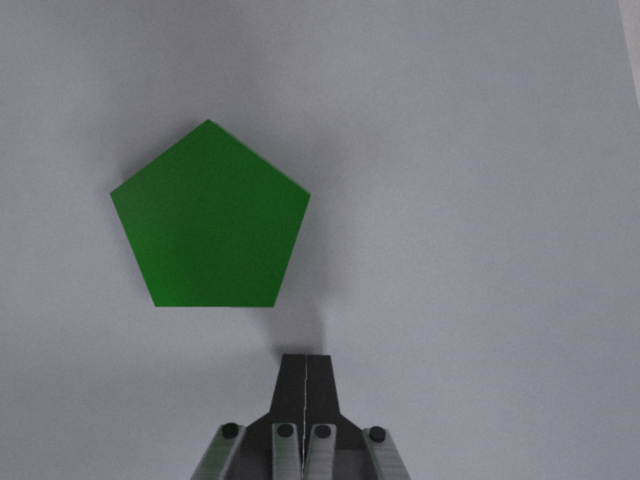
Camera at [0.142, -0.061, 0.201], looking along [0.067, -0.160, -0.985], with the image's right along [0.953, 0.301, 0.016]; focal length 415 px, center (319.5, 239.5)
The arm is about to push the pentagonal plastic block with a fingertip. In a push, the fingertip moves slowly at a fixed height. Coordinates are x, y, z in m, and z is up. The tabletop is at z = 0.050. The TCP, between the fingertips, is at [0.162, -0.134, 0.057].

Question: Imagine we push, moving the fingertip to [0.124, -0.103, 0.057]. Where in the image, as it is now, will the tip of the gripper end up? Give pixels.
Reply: [230, 266]

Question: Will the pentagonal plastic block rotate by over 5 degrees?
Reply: No.

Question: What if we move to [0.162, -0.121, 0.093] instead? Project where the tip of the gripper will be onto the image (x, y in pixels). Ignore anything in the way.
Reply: [317, 393]

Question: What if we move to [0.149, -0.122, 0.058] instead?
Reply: [284, 334]
